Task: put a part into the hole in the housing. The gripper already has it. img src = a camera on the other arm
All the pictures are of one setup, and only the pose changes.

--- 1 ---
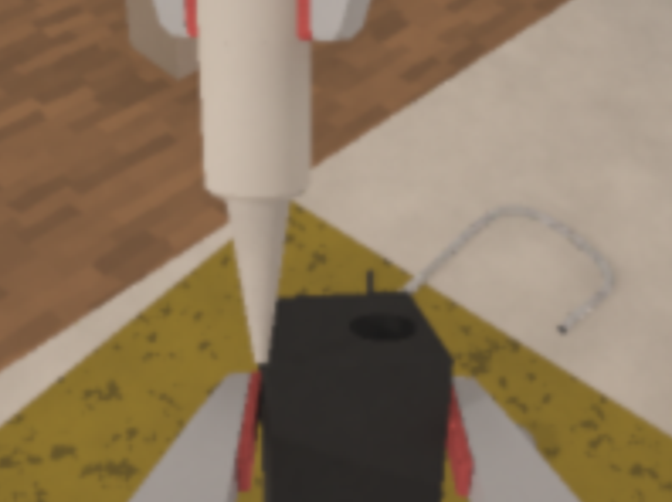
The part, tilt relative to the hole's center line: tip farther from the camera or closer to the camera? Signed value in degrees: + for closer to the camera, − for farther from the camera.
+2.1
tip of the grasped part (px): (261, 361)

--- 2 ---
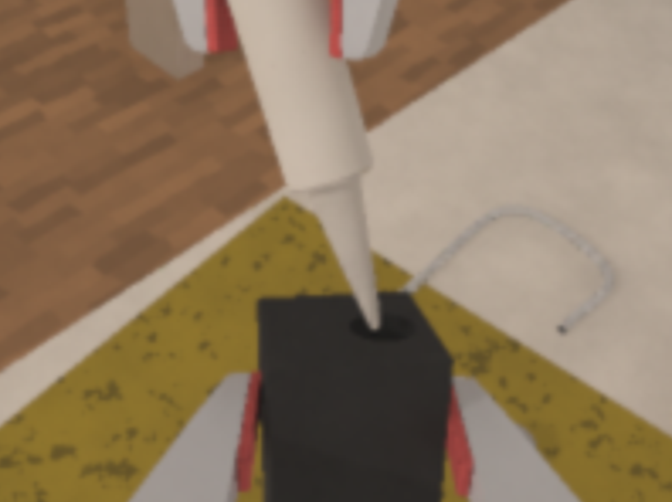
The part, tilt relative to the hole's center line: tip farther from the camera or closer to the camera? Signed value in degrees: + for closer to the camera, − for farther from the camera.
+4.2
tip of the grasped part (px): (375, 326)

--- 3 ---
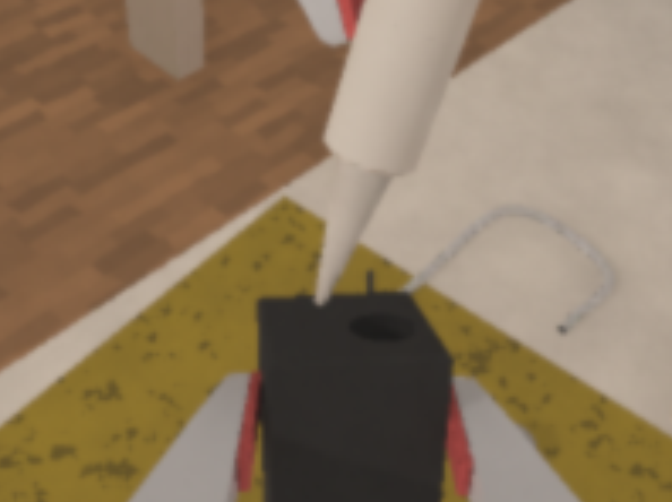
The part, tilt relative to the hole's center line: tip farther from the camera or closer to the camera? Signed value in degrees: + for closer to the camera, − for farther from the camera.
-7.2
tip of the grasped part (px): (320, 301)

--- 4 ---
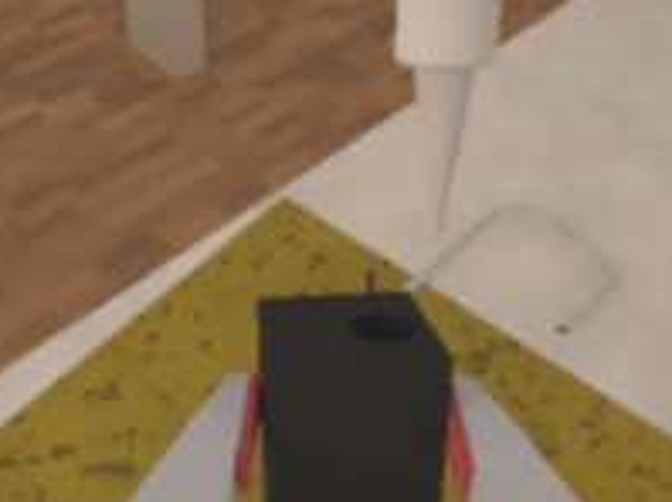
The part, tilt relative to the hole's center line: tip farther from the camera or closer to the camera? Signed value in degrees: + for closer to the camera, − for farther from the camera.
-2.7
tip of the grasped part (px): (435, 231)

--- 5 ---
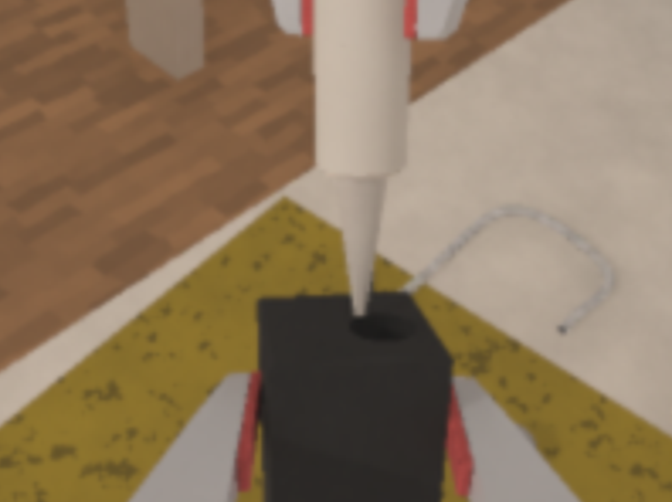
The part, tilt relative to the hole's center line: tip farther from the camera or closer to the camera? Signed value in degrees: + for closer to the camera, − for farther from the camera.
-2.4
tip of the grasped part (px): (360, 314)
